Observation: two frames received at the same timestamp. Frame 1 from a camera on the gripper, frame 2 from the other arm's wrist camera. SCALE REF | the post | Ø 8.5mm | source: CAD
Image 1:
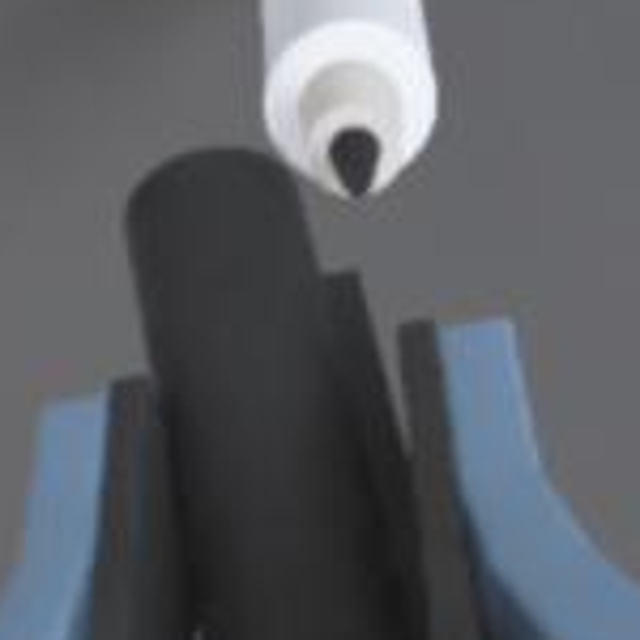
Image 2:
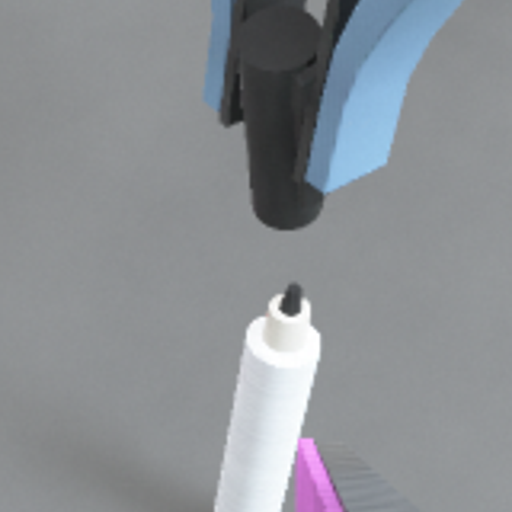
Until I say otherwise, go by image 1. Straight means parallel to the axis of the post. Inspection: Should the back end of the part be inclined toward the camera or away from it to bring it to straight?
The back end should be inclined 18° toward the camera.
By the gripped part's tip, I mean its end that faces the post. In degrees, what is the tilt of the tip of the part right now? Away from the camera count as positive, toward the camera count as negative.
-18°
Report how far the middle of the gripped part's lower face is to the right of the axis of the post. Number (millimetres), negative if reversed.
-10.7
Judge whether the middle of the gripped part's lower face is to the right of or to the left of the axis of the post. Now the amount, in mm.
10.7 mm left
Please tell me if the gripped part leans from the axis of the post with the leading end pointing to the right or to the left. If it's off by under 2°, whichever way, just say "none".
Left
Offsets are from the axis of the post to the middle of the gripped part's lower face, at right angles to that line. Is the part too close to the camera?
Yes.
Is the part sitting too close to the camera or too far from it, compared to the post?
Too close
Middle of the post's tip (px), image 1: [357, 181]
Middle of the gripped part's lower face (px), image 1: [212, 213]
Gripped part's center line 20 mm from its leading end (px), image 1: [260, 430]
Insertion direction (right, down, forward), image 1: [-0.02, -0.65, 0.76]
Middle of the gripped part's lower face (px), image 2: [287, 201]
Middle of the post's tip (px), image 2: [294, 288]
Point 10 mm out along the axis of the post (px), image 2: [303, 247]
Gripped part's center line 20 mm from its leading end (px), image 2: [284, 135]
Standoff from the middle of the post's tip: 11.0 mm
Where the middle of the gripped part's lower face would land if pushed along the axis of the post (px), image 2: [278, 246]
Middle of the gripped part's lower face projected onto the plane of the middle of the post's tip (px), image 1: [214, 144]
